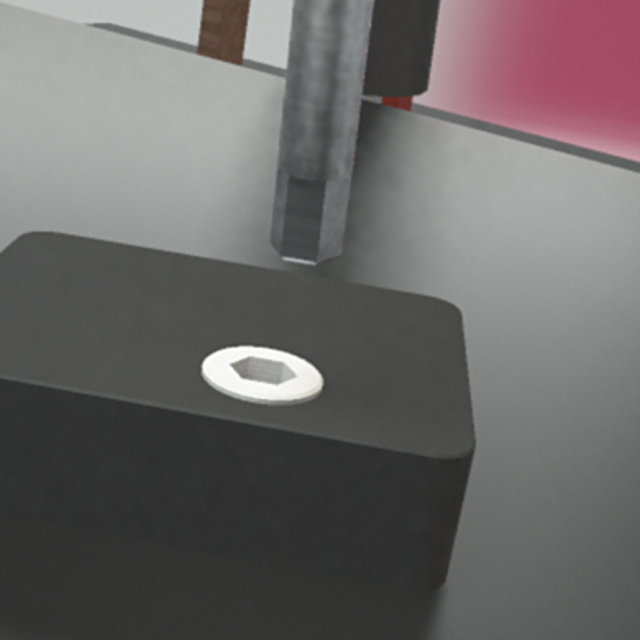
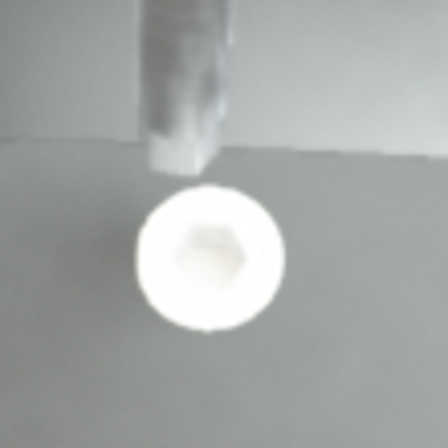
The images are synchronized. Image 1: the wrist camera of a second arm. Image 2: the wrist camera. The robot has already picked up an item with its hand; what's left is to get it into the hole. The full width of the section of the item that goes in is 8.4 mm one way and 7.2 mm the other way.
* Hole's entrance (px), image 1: (263, 370)
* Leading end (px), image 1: (304, 252)
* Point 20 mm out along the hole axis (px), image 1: (286, 216)
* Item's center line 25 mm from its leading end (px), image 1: (329, 33)
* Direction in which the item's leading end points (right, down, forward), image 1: [-0.08, 0.92, 0.39]
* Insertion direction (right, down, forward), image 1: [-0.13, 0.94, 0.33]
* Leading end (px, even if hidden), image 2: (179, 141)
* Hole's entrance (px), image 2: (209, 256)
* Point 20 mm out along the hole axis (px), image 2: (207, 197)
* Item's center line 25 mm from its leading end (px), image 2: (184, 27)
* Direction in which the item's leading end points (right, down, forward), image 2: [-0.04, 0.43, 0.90]
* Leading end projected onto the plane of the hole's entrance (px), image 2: (183, 197)
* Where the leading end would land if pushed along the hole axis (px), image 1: (282, 395)

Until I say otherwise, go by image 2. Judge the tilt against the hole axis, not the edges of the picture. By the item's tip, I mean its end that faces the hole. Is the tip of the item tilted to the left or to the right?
The tip is tilted to the left.

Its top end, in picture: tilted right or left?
right

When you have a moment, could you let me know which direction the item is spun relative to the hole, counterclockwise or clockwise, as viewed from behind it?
Clockwise

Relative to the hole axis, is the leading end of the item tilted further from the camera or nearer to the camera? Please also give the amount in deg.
Nearer, 4°

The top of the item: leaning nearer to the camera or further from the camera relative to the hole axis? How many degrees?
Further, 4°

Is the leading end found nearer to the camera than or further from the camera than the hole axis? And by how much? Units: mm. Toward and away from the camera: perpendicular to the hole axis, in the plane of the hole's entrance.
Further, 6.7 mm

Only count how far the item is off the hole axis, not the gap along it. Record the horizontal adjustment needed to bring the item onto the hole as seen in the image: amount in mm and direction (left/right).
2.3 mm right

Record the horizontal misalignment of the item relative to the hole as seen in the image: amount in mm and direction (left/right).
2.3 mm left

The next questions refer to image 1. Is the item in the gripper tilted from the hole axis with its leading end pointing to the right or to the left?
Right

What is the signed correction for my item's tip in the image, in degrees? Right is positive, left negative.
-2°

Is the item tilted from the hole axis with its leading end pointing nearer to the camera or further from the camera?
Further

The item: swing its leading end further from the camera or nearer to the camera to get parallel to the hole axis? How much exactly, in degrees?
Nearer, 4°
